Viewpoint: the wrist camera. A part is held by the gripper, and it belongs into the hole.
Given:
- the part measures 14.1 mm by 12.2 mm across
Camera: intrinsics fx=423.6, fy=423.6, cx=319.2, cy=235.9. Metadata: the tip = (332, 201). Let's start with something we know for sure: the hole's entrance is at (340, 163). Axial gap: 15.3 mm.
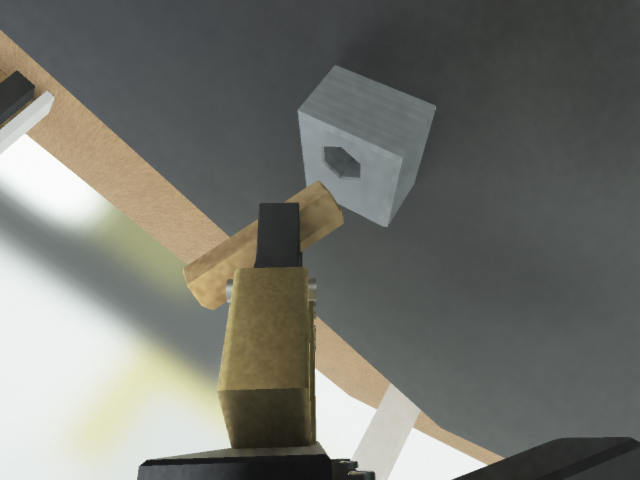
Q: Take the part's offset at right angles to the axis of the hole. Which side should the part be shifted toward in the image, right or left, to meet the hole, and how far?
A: Left, 4.2 mm
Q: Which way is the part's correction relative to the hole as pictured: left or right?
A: Left
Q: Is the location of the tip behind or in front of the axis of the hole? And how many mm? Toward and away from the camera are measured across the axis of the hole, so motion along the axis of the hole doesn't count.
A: In front, 6.8 mm
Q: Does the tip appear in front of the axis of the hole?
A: Yes
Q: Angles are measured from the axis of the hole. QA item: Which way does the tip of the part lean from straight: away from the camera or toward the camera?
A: The tip leans 18° toward the camera.
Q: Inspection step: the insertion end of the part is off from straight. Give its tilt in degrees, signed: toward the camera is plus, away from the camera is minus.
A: 18°
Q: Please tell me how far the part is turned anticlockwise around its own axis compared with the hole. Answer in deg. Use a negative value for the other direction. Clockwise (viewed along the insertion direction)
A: -3
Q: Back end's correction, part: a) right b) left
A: a
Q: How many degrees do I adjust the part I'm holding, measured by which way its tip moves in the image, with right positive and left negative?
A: -21°
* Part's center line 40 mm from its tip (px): (209, 282)
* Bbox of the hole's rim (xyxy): [322, 147, 359, 179]
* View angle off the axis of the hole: 59°
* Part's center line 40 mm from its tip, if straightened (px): (247, 322)
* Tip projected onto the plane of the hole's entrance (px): (359, 162)
